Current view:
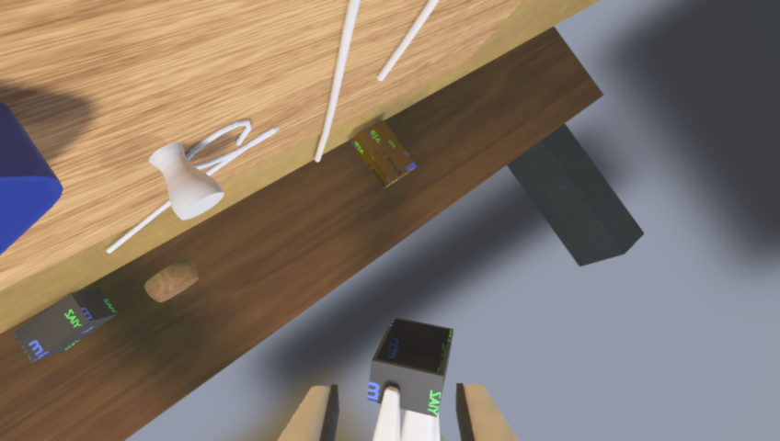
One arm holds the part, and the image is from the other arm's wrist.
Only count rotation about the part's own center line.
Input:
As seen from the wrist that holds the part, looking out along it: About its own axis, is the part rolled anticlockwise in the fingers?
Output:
No
